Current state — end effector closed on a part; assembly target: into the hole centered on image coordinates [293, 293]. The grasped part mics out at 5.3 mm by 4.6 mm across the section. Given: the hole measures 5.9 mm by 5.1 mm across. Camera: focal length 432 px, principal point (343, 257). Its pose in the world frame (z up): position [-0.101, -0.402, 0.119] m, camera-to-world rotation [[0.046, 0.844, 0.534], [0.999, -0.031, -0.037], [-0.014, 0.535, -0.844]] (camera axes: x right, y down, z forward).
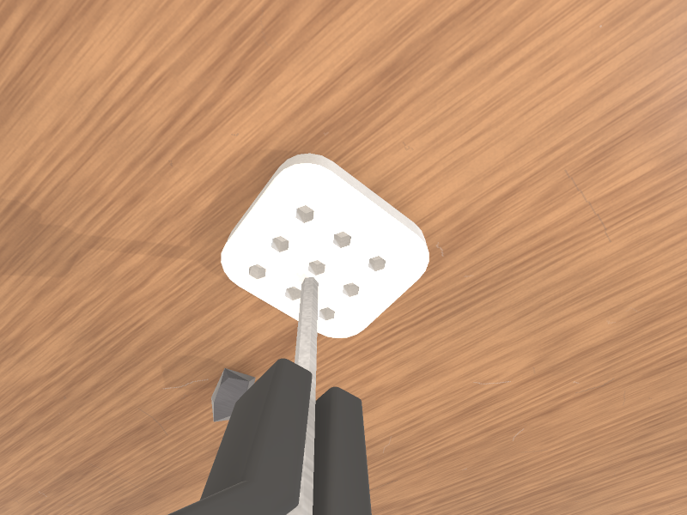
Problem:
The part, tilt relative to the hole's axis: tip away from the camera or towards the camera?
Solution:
Away
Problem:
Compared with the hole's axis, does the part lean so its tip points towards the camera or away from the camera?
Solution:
Away
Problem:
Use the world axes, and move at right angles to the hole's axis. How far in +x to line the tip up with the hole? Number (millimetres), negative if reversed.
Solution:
5
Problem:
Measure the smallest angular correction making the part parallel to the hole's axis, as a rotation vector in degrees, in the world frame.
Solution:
[3, 4, 0]
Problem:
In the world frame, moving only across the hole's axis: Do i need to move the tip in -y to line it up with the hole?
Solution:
Yes
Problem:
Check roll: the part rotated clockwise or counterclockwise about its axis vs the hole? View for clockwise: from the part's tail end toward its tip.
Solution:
Clockwise
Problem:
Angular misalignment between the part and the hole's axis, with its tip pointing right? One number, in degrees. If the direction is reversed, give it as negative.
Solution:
-2.2
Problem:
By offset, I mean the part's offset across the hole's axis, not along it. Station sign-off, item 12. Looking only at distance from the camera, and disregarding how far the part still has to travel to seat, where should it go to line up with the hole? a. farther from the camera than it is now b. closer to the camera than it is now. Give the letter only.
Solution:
a
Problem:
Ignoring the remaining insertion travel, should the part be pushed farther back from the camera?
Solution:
Yes.
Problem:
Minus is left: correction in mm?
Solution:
-5 mm
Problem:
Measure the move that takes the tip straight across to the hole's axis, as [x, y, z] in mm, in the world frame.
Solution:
[5.2, -6.1, 0.0]
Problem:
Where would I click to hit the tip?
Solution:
(310, 283)
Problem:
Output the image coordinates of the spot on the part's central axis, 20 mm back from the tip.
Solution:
(307, 321)
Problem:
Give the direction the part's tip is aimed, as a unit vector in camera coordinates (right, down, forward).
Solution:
[-0.04, -0.47, 0.88]
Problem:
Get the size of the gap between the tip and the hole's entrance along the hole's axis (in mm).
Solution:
2
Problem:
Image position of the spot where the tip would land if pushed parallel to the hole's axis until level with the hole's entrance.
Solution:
(310, 279)
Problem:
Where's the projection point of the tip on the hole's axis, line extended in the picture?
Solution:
(292, 297)
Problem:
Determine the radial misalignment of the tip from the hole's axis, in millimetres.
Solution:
8
